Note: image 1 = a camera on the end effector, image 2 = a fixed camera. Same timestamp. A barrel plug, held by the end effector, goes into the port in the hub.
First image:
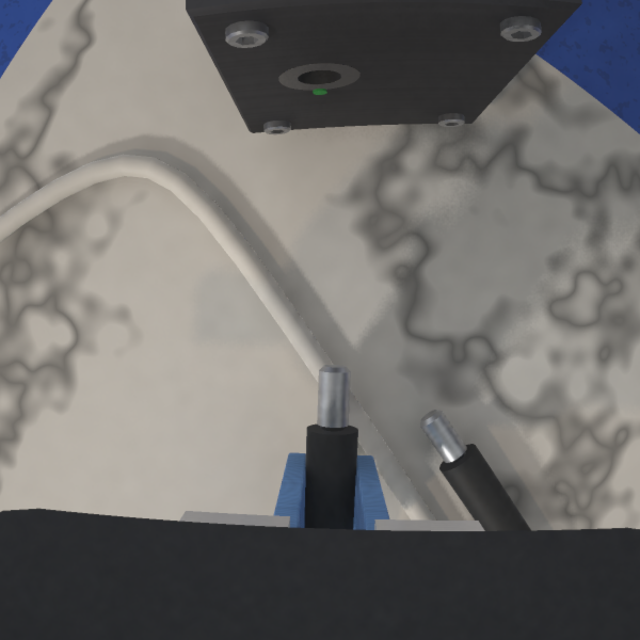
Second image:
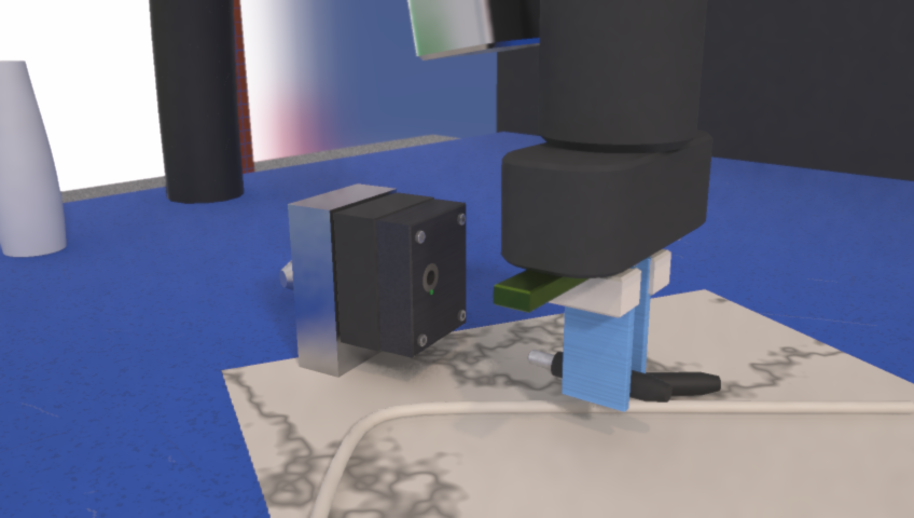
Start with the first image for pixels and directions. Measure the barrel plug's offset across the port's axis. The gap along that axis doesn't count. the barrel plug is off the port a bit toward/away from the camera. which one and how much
away, 22.9 mm
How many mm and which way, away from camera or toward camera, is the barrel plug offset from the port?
22.9 mm away from the camera.
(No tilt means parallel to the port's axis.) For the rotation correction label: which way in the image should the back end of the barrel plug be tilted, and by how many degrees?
Right, 6°
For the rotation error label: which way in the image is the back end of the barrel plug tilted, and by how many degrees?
Left, 6°
